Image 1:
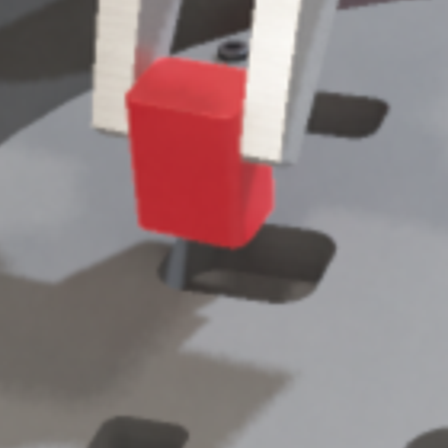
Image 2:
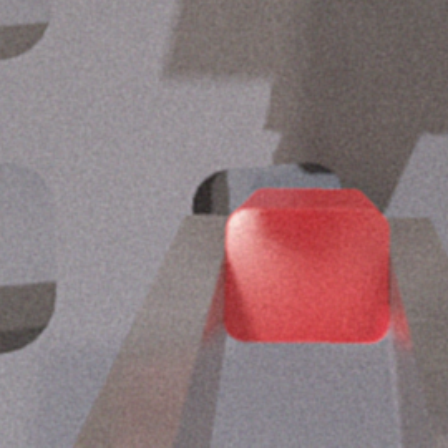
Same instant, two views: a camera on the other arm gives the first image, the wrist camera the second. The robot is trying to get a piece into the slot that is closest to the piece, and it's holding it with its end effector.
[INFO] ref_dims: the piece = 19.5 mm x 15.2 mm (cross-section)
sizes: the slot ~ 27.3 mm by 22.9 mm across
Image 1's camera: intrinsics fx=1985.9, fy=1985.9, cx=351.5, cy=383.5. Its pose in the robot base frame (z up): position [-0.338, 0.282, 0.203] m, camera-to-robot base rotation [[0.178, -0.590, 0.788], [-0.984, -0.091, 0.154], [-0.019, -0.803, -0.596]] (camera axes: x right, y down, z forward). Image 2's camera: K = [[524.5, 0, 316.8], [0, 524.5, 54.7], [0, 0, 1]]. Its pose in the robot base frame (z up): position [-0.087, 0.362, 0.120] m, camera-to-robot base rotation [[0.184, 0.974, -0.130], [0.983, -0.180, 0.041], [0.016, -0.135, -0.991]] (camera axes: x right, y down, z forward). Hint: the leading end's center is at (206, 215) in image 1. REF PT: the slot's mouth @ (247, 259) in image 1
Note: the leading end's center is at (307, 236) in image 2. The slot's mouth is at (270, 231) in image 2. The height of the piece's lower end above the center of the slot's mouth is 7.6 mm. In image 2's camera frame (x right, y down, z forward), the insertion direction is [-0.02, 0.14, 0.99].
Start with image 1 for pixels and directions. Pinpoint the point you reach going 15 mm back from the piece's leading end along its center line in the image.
(200, 136)

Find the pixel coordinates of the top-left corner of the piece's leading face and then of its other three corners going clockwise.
(172, 182), (279, 202), (241, 250), (132, 228)

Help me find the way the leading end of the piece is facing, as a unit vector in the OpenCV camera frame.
[0.02, 0.79, 0.61]

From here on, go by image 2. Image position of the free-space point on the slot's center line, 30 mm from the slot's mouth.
(252, 281)

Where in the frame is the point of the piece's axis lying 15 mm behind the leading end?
(307, 257)

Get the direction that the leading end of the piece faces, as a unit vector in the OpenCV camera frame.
[-0.01, 0.15, 0.99]

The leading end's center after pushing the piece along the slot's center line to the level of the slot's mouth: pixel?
(307, 227)

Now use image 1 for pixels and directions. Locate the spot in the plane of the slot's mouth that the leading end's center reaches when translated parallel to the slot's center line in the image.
(209, 254)

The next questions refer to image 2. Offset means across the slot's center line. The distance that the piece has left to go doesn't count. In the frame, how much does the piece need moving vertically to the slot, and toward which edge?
1 mm, toward the bottom edge

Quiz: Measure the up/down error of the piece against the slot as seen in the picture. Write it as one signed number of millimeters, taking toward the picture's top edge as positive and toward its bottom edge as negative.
+1 mm

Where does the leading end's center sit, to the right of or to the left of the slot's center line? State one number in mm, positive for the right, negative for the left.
7

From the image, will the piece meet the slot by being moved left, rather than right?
Yes

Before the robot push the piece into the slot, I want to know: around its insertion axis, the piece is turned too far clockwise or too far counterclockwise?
Too far clockwise

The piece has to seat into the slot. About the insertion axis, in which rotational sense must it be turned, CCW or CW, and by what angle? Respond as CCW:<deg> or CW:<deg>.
CCW:6

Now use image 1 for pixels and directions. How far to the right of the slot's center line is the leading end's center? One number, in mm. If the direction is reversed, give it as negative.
-6
